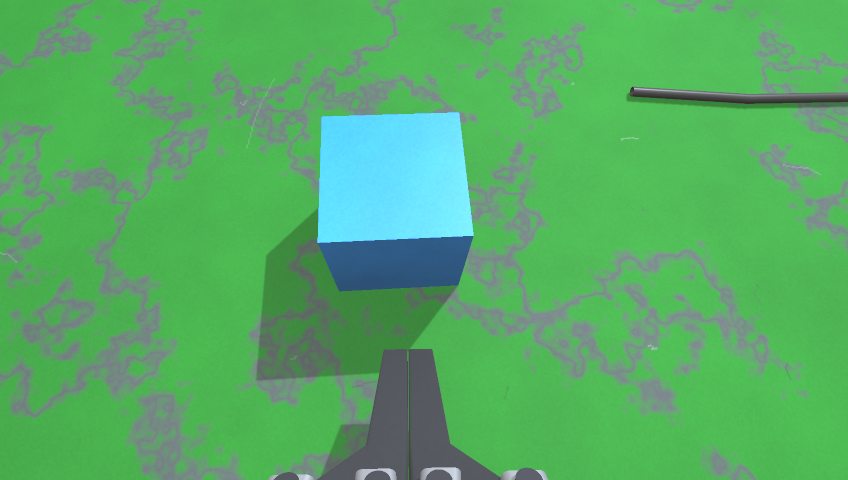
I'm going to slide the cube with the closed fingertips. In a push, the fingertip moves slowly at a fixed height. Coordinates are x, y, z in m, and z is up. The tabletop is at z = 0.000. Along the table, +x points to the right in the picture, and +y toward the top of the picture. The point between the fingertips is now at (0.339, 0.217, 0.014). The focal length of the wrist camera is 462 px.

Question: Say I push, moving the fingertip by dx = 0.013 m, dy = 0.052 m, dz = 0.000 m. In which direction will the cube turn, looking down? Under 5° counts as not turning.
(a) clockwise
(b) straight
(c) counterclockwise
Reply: c

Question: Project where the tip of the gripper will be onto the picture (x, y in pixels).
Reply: (453, 206)

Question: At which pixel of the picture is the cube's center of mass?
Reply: (395, 207)

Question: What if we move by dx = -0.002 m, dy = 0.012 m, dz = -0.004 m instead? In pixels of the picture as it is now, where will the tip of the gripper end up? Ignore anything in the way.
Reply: (400, 340)
